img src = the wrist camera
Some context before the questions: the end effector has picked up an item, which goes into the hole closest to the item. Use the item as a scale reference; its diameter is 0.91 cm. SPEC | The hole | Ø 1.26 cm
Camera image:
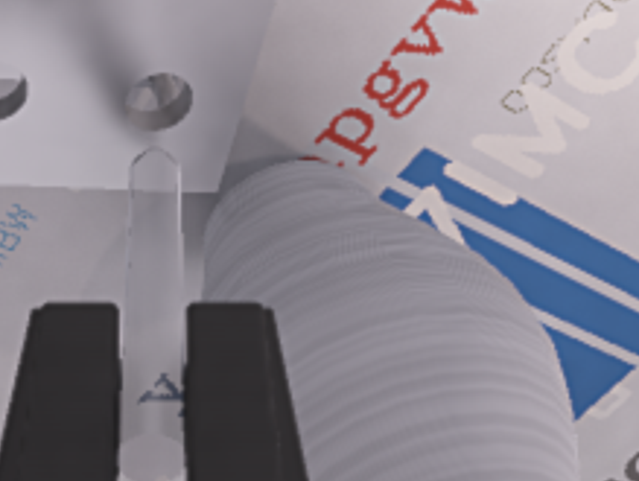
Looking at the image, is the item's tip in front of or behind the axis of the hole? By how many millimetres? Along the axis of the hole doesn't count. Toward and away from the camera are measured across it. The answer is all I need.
behind, 8 mm
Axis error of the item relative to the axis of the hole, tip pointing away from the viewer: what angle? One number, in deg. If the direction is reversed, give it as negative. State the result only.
11
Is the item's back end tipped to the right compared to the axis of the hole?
no
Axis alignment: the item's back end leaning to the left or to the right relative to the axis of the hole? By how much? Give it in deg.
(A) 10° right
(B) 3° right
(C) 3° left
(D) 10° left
D
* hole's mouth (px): (159, 102)
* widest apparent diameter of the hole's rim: 69 px
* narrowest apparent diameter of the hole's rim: 55 px
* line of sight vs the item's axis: 30°
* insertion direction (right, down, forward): [-0.22, -0.62, 0.75]
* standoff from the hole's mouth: 2 mm
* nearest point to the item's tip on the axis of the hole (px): (161, 108)
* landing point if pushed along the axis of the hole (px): (152, 143)
